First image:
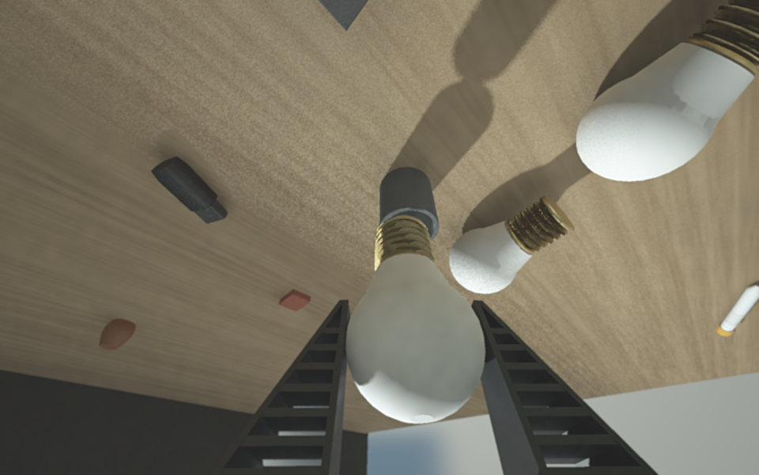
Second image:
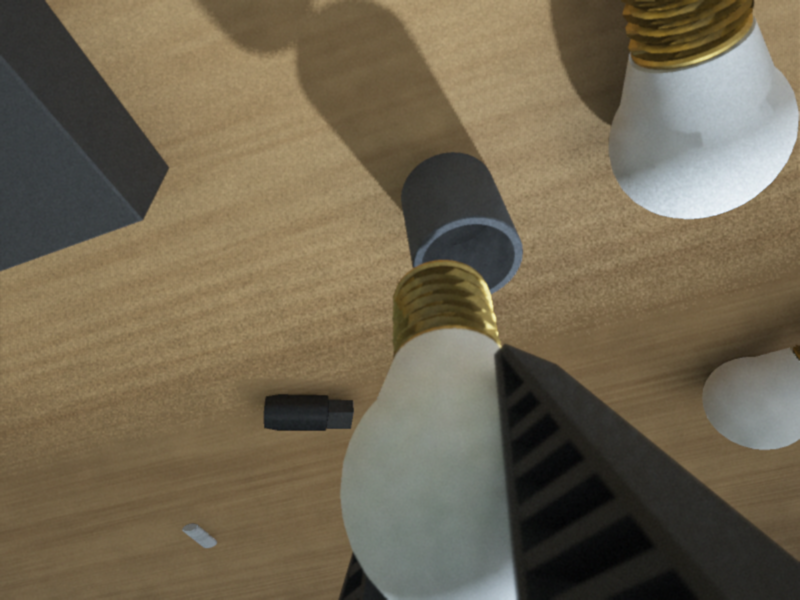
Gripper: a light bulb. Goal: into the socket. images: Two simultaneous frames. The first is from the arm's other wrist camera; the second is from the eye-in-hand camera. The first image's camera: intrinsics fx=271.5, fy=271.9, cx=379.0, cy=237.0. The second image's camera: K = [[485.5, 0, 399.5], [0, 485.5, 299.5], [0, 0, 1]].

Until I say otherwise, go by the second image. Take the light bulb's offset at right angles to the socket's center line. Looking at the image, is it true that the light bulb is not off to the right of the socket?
Yes

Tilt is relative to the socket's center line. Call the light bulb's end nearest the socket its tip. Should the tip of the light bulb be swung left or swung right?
It should be swung left.

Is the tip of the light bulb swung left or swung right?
It's swung right.

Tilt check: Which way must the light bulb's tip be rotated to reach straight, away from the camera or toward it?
The tip must be rotated 5° toward the camera.

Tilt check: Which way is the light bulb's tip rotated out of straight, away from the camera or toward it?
The tip is rotated 5° away from the camera.

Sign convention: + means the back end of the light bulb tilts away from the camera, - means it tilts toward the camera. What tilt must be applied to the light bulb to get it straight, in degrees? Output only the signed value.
+5
